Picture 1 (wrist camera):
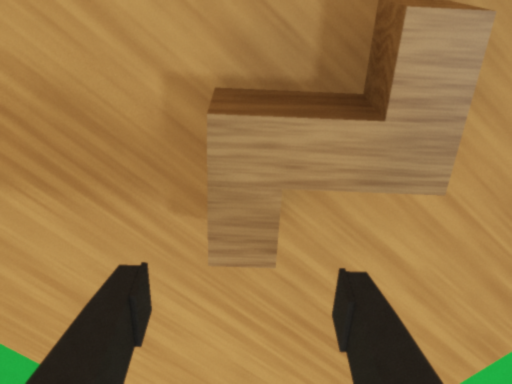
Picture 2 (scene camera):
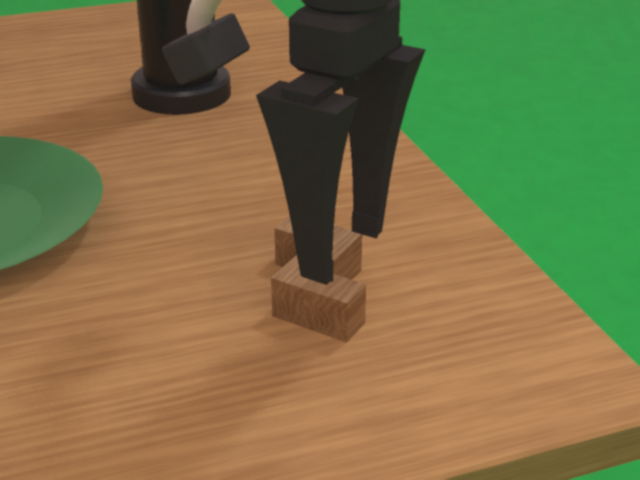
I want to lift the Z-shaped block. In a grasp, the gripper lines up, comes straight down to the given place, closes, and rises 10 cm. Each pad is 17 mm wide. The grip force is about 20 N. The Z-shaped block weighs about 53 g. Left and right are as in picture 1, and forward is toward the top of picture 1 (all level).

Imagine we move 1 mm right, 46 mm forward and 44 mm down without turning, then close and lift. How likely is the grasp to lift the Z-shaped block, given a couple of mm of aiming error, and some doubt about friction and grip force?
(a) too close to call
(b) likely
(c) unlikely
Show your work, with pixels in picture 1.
Open fingertips: (164, 82) and (326, 88)
Their height above the table: 8 mm
Way in: a finger hits the Z-shaped block at (335, 135).
Answer: c
